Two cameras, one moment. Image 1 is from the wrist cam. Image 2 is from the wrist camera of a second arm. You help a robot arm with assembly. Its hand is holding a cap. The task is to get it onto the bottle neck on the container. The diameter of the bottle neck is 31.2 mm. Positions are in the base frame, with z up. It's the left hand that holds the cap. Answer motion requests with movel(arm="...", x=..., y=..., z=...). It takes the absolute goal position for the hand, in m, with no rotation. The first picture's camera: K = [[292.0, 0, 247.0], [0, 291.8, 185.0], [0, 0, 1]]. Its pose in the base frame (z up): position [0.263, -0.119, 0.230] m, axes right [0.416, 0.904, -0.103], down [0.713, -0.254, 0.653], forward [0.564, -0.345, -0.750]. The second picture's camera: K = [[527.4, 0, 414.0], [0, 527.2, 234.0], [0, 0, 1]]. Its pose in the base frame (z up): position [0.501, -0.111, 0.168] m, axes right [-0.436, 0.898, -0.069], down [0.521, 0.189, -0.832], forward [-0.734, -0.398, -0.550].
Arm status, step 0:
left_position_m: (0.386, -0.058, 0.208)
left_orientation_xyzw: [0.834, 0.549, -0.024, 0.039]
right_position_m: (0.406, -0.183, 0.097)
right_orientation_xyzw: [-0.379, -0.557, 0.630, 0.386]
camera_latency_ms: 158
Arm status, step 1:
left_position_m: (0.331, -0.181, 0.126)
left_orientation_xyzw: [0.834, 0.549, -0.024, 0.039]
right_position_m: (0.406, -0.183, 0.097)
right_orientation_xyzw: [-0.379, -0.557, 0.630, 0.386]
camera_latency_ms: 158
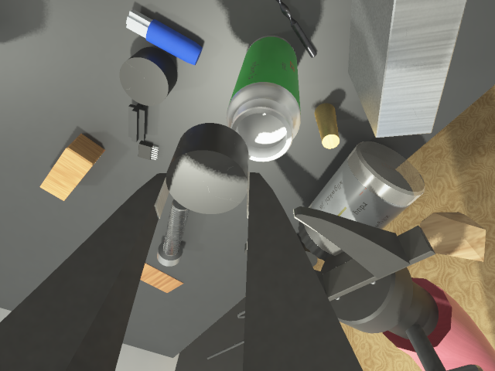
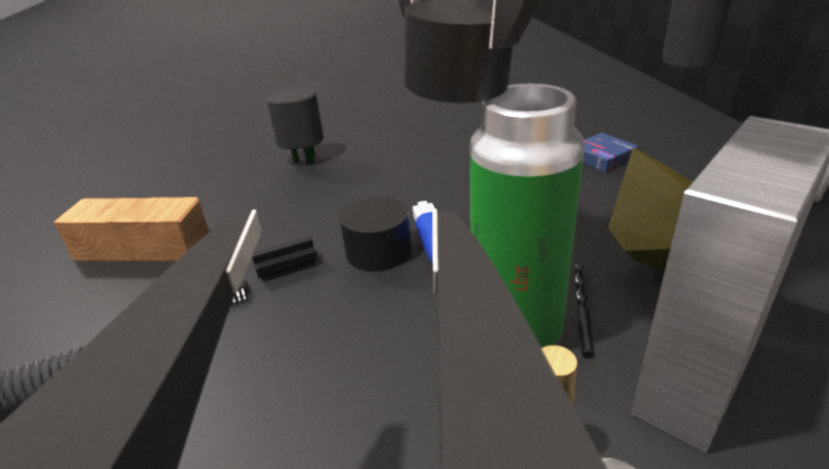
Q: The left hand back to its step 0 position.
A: movel(arm="left", x=0.386, y=-0.058, z=0.208)
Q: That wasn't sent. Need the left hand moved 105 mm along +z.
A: movel(arm="left", x=0.331, y=-0.181, z=0.231)
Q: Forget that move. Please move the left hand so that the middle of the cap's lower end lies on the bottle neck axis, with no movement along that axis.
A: movel(arm="left", x=0.331, y=-0.155, z=0.126)
